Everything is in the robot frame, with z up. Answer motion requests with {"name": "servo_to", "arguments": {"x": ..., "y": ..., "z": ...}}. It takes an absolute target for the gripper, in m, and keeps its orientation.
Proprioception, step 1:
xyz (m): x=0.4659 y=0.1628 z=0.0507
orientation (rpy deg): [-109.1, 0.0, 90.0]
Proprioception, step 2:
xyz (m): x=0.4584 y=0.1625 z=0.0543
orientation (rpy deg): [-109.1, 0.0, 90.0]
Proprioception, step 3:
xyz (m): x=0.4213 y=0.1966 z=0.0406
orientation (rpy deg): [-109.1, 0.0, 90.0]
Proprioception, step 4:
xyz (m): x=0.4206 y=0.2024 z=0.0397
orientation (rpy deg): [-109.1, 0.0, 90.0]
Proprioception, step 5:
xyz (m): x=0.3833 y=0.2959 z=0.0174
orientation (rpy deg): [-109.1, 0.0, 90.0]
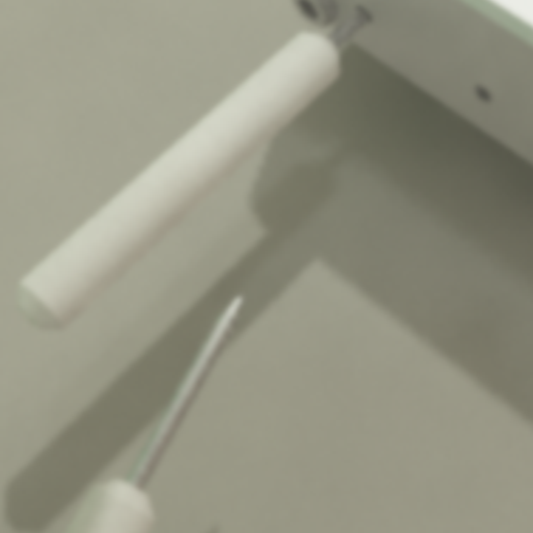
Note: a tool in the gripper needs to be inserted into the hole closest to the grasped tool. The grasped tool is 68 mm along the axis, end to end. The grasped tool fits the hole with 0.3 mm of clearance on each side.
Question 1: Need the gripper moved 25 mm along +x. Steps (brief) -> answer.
Now at x=0.3833 y=0.2959 z=0.0174
Move by x=0.0250 y=0.0000 z=0.0000
x: 0.3833 + 0.0250 = 0.4083
y: 0.2959 + 0.0000 = 0.2959
z: 0.0174 + 0.0000 = 0.0174
So: {"name": "servo_to", "arguments": {"x": 0.4083, "y": 0.2959, "z": 0.0174}}
